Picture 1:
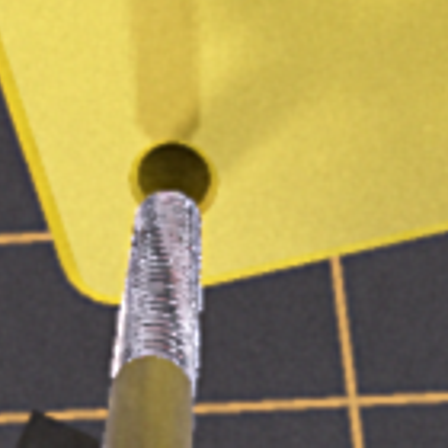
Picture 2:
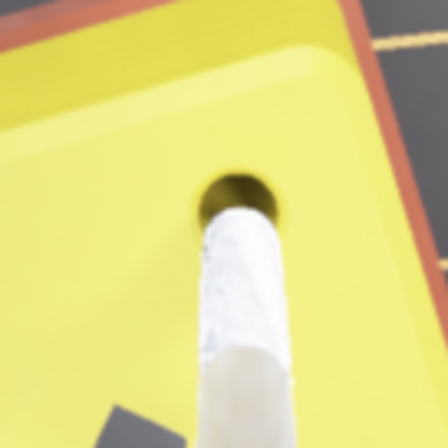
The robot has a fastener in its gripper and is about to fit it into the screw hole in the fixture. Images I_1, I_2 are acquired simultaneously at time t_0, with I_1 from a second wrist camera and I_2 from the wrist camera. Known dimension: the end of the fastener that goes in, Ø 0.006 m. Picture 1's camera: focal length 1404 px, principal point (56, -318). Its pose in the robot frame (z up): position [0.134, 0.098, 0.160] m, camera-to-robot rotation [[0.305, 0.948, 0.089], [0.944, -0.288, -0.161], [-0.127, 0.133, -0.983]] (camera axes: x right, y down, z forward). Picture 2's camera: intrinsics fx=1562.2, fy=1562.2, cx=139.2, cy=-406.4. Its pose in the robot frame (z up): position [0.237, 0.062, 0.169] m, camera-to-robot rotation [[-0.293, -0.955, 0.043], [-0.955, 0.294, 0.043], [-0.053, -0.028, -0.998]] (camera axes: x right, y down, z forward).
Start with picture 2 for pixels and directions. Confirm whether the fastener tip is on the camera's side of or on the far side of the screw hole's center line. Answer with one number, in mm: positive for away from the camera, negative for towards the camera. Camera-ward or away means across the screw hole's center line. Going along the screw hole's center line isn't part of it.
0
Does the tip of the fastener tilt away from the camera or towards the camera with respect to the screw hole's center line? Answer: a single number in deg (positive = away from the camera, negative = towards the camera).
0
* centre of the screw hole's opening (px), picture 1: (173, 181)
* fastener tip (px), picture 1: (168, 221)
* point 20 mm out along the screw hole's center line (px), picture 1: (161, 306)
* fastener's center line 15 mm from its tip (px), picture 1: (159, 323)
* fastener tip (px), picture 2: (240, 246)
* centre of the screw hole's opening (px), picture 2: (238, 216)
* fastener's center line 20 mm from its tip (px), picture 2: (244, 365)
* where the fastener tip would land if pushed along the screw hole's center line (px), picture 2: (239, 213)
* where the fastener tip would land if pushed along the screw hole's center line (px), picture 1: (172, 183)
